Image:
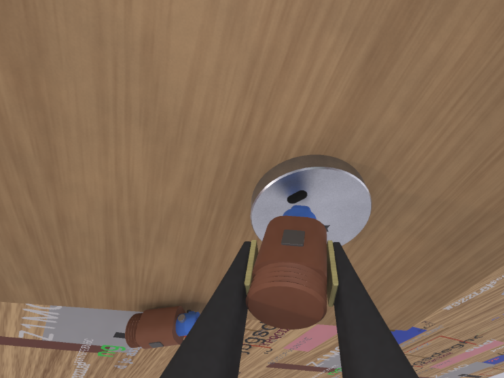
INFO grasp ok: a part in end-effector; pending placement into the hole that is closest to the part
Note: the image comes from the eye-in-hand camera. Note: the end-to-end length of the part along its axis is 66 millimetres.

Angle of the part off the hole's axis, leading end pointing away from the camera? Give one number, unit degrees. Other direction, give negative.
11
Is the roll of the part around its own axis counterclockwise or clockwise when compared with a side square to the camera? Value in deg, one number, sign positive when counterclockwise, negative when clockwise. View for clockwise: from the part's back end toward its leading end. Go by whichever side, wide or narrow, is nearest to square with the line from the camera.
5
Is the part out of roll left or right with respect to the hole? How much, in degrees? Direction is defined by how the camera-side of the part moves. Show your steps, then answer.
Across its leading end, its midline runs from (291, 208) to (310, 210)
Matched to the hole, that would run from (293, 212) to (309, 205)
So it's rolled about 32° right
Answer: right, 32 deg
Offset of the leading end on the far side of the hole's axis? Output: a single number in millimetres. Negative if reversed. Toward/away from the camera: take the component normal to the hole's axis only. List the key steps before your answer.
Leading end at (300, 209), hole at (297, 197)
Gap along the axis ≈ 4.8 mm
Pushed straight in, it lands at (300, 203)
Its miss has a component of 7.2 px farther from the camera
Scale that way ≈ 1.25 px/mm
Offset = 7.2 / 1.25 = 5.8 mm
Answer: 5.8
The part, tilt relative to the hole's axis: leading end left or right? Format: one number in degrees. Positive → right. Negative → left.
10
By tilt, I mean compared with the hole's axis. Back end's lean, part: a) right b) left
b
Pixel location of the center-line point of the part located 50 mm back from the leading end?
(290, 275)
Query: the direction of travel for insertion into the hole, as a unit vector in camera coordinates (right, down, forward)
[-0.12, -0.64, 0.76]
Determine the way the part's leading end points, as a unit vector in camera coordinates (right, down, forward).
[0.08, -0.50, 0.86]
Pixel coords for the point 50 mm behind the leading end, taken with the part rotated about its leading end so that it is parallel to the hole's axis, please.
(314, 287)
